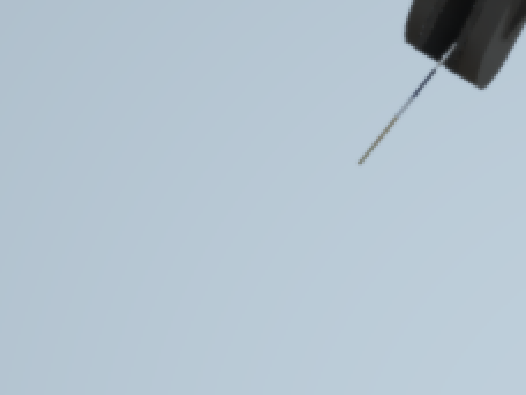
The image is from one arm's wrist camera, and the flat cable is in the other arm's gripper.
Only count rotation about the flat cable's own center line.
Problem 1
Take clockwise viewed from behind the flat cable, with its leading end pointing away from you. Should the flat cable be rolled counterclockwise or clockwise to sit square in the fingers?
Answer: Clockwise
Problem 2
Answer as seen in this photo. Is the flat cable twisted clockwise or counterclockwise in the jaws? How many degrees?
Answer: 18° clockwise
